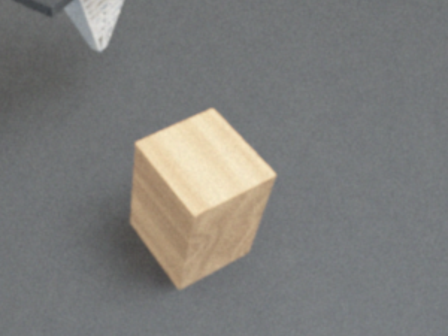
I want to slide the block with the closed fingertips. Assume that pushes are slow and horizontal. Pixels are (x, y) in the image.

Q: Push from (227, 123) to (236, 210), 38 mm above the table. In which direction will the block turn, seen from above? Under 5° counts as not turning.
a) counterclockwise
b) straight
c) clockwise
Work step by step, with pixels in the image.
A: In the image, it goes mostly down.
The center of mass is at (195, 201). Projected to the push's height, it's at (198, 188).
The push's line passes right of the center of mass.
Pushing down, right of the center of mass, turns it clockwise.
Answer: c
